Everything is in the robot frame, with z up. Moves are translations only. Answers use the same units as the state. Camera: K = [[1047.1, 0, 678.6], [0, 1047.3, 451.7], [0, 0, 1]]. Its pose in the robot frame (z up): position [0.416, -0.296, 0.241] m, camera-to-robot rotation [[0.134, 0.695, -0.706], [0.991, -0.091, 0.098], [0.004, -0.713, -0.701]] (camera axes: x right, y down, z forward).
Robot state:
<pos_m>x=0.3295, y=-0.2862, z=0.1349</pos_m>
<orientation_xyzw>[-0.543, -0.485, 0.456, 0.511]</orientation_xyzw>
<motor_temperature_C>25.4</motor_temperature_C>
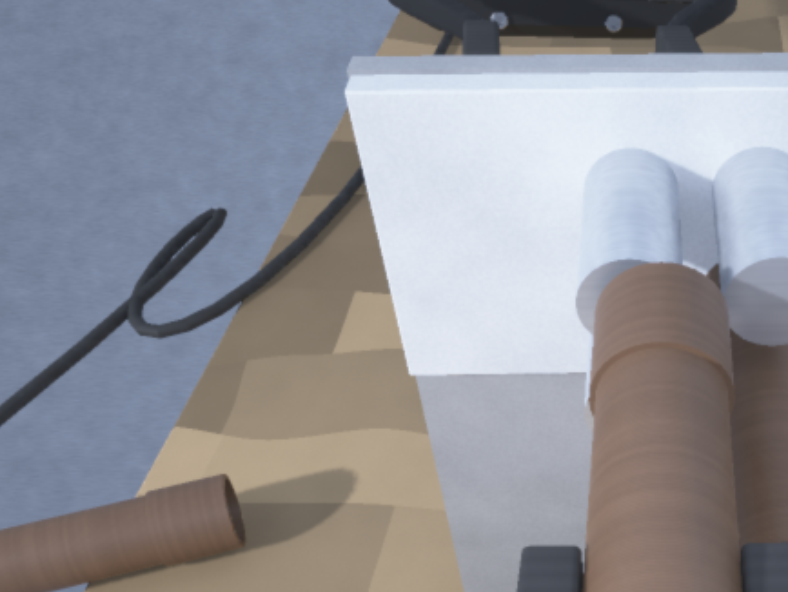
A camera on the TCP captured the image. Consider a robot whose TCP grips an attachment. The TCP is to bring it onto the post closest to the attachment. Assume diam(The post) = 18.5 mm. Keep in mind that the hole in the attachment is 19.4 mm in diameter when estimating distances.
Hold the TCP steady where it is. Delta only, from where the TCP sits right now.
x=0.0000, y=0.0000, z=0.0000
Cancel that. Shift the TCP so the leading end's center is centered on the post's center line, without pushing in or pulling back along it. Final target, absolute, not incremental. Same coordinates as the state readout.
x=0.3289, y=-0.2914, z=0.1361
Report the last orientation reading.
[-0.543, -0.485, 0.456, 0.511]
